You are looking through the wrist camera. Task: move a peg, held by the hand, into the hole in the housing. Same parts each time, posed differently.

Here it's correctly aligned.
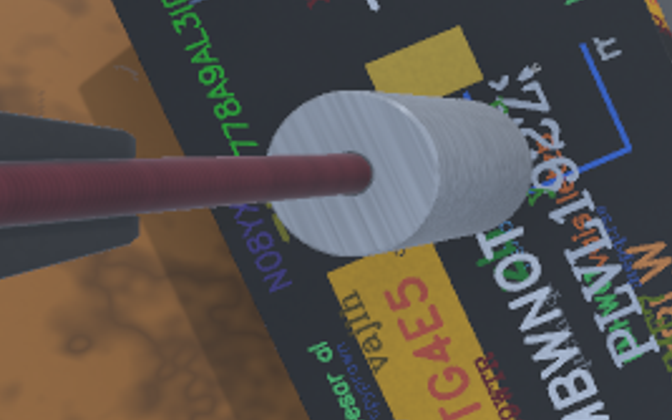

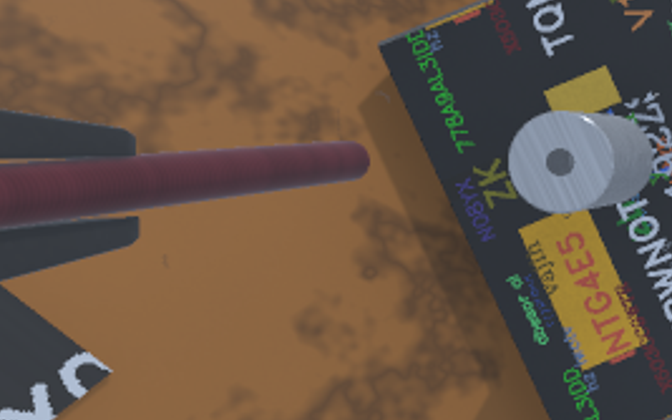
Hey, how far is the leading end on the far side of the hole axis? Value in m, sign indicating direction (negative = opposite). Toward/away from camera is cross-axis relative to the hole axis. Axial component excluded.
-0.0025
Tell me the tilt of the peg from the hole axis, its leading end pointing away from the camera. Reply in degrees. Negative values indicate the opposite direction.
+0.1
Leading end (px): [348, 160]
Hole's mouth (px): [560, 162]

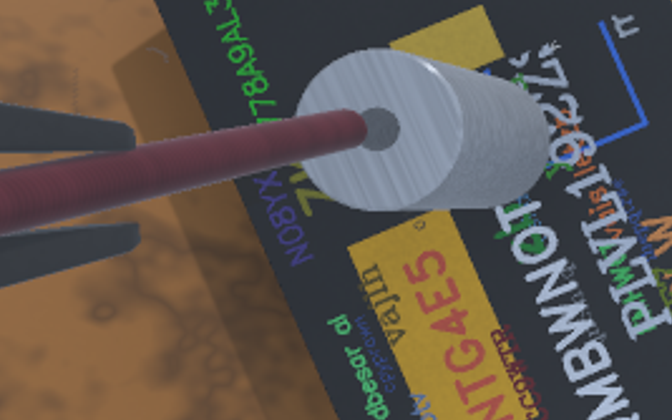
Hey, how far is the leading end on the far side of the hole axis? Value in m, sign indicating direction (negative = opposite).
+0.0014
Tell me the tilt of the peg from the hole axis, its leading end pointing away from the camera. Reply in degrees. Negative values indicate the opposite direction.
+2.0
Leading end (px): [345, 129]
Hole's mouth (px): [376, 129]

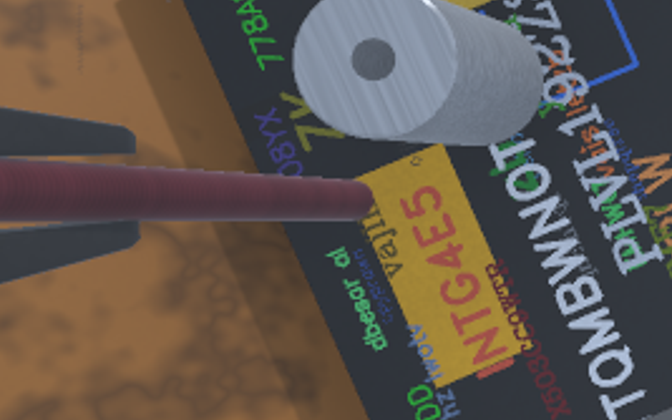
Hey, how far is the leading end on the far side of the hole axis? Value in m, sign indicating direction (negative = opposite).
-0.0027
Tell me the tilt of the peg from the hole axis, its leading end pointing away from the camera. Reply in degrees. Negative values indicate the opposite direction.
-0.5
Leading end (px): [352, 200]
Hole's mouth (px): [373, 59]

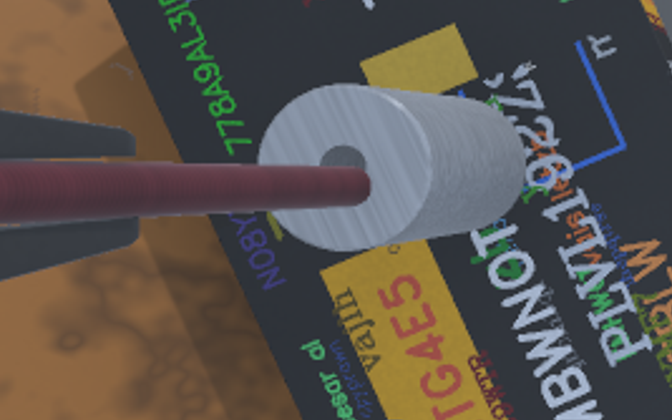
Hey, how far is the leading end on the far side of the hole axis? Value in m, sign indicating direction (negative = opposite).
-0.0008
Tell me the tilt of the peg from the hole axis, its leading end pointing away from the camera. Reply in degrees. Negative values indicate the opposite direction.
0.0
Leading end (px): [350, 186]
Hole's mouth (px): [343, 167]

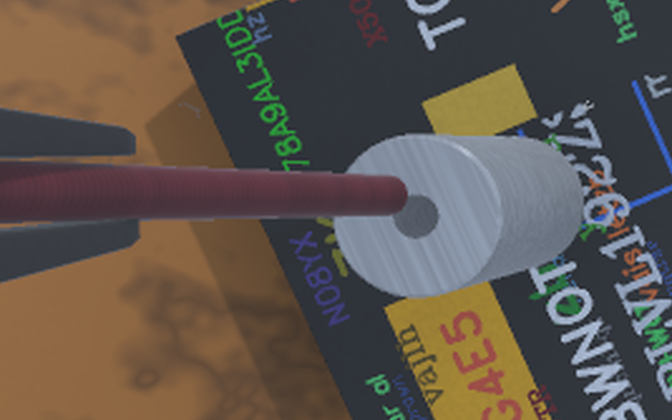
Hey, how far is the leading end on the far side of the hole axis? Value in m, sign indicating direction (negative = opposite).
+0.0013
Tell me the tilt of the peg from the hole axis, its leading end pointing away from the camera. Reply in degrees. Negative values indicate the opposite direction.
-6.7
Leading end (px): [388, 195]
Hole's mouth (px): [415, 216]

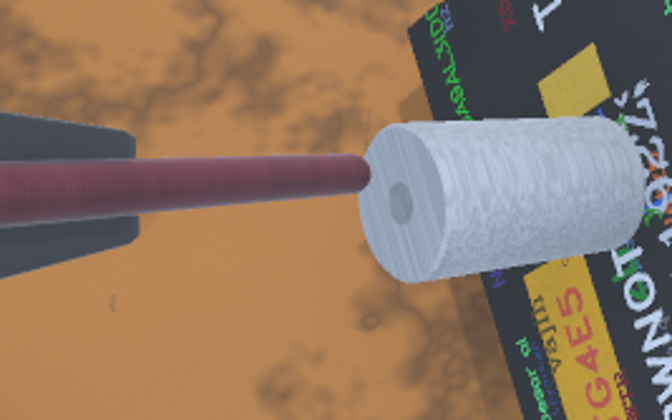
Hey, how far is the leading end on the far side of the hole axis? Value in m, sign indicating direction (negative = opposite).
-0.0002
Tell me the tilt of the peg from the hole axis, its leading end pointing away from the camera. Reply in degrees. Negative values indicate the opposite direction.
+34.8
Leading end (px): [349, 173]
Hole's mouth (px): [400, 203]

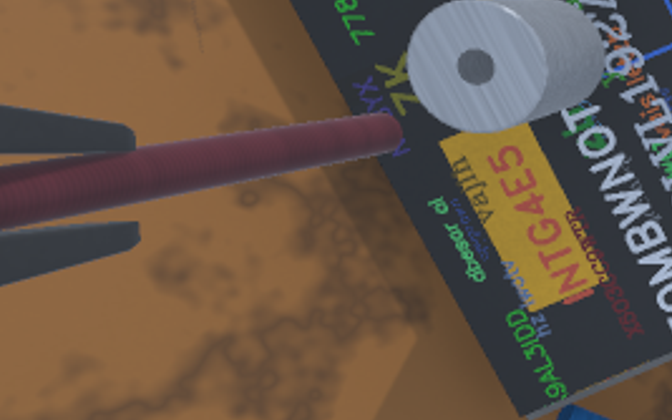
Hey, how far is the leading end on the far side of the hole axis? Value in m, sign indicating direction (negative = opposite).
-0.0006
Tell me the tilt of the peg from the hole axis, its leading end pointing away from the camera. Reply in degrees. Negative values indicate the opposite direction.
-7.2
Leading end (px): [382, 132]
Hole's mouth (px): [476, 67]
